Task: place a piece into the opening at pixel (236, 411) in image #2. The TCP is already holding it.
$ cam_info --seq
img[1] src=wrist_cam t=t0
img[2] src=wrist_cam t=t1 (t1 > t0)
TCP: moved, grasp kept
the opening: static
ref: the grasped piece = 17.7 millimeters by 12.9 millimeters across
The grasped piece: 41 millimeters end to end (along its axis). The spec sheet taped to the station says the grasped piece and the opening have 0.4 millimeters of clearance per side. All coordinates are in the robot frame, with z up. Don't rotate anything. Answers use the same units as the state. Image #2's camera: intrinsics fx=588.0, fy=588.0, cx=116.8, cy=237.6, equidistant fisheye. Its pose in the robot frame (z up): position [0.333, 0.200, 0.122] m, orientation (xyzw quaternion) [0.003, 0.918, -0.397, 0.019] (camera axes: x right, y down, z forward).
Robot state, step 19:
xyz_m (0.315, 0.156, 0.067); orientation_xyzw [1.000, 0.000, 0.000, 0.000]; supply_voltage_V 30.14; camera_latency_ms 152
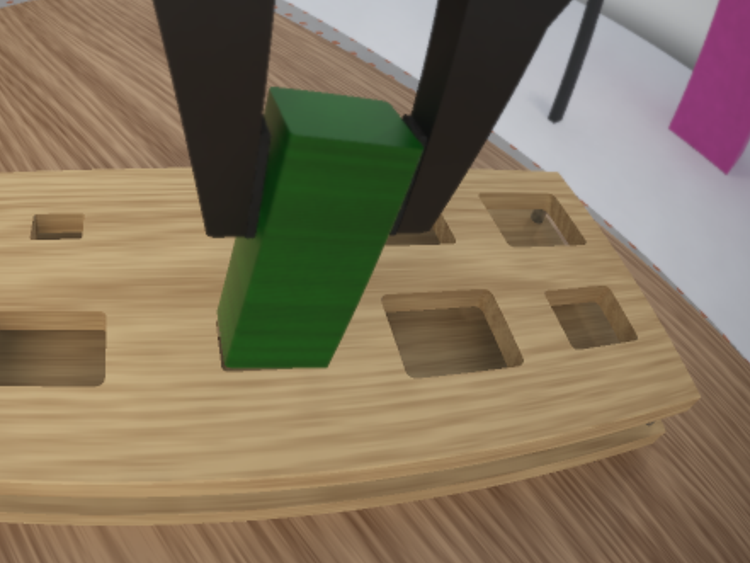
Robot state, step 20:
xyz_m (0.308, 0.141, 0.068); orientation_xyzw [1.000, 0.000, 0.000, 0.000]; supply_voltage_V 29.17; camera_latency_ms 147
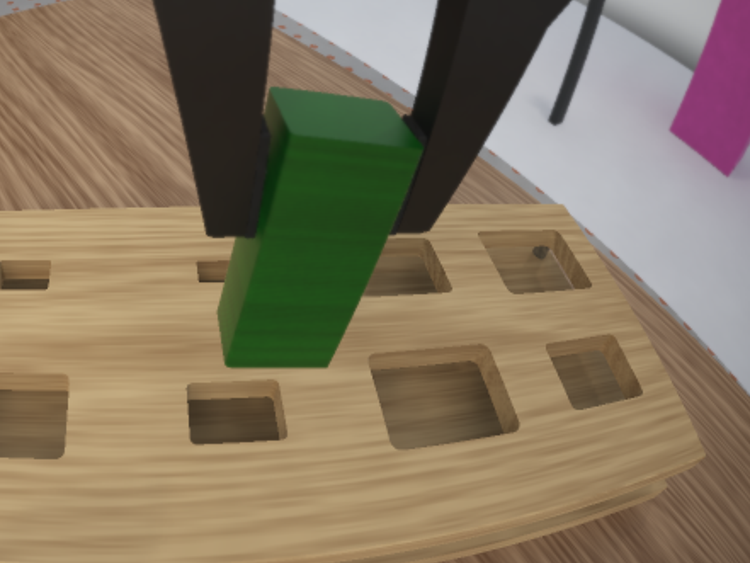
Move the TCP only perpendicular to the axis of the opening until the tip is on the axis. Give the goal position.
(0.312, 0.143, 0.068)

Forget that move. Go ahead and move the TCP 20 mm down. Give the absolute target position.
(0.308, 0.141, 0.048)
